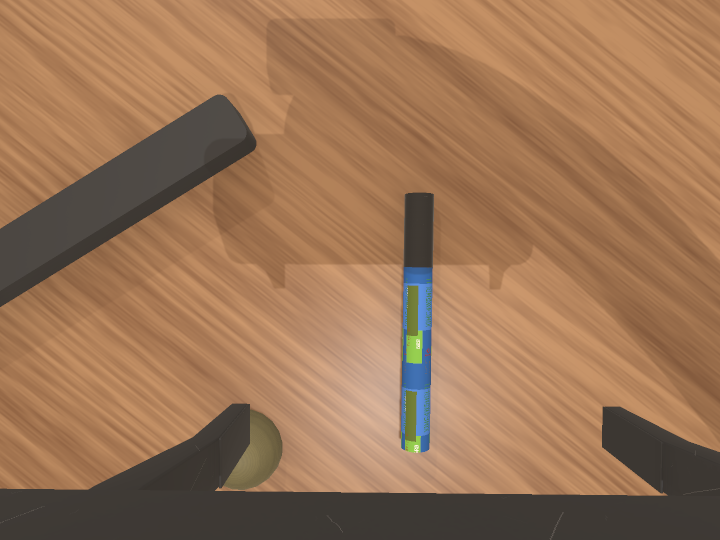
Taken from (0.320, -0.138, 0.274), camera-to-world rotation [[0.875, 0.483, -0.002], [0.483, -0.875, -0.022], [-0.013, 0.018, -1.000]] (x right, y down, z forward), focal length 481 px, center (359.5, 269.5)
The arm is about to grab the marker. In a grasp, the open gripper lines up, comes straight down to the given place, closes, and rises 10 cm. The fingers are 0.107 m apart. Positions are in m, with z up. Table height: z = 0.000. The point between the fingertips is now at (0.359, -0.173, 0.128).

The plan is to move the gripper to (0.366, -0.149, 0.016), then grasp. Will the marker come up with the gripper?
No
